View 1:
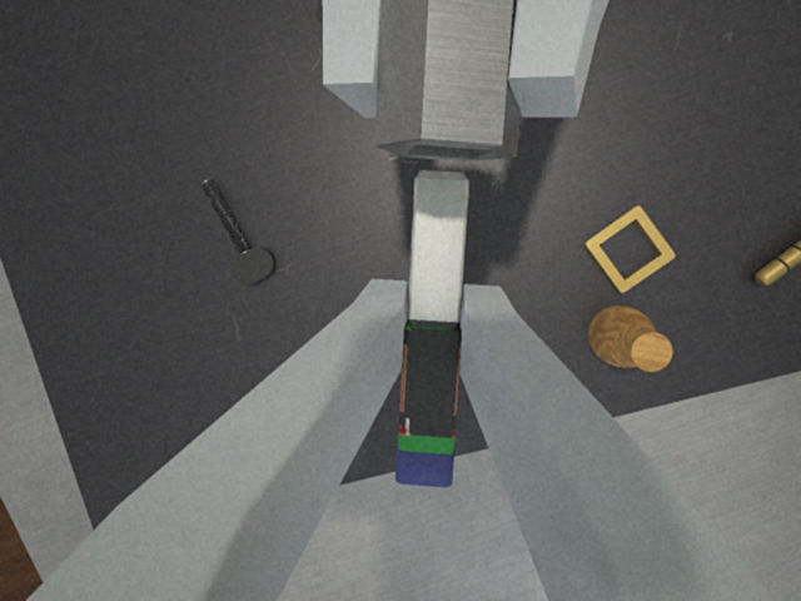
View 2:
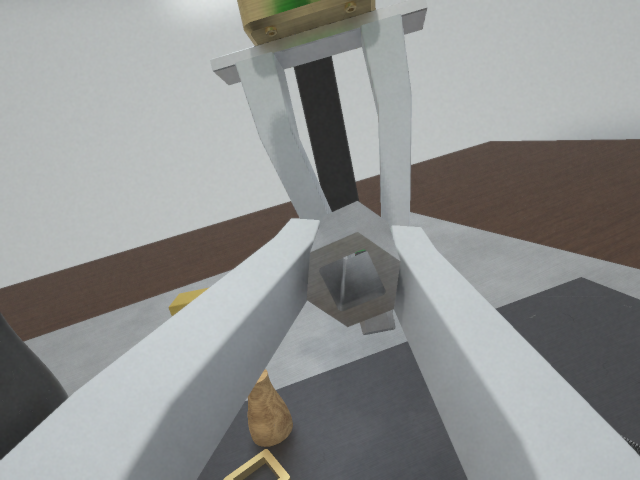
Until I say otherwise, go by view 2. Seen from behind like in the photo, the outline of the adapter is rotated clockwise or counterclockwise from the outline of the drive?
counterclockwise
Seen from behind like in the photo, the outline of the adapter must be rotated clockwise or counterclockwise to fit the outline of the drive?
clockwise
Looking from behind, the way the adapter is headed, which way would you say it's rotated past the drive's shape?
Counterclockwise.
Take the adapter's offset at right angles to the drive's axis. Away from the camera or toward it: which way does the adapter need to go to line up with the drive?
away
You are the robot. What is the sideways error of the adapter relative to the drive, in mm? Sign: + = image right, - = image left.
-6.4 mm
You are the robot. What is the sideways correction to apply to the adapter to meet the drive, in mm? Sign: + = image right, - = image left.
+6.4 mm
